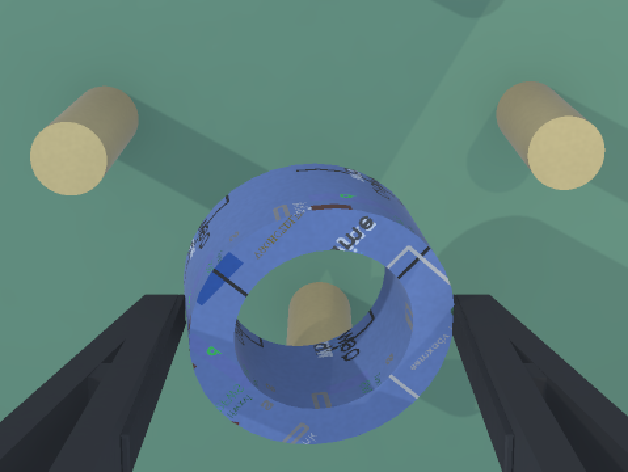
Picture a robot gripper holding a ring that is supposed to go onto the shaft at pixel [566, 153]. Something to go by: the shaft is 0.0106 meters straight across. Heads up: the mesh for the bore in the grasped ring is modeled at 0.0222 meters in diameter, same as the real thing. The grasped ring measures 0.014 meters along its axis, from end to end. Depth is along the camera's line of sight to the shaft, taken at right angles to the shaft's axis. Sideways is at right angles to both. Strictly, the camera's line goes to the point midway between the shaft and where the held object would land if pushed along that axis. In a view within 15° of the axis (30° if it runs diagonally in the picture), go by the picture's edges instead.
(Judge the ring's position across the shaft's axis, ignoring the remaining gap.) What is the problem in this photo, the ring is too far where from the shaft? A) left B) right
A

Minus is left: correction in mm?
39.0 mm

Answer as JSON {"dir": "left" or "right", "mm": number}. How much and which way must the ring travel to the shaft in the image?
{"dir": "right", "mm": 39.0}

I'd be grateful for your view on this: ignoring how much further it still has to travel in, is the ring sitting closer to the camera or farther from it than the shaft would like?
farther

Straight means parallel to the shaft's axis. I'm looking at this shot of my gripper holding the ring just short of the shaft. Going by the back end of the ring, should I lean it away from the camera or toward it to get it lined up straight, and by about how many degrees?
Toward the camera, 9°

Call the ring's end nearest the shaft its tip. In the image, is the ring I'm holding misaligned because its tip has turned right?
No

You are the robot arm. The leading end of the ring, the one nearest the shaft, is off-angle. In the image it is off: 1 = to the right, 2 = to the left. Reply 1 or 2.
2

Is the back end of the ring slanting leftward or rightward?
It slants rightward.
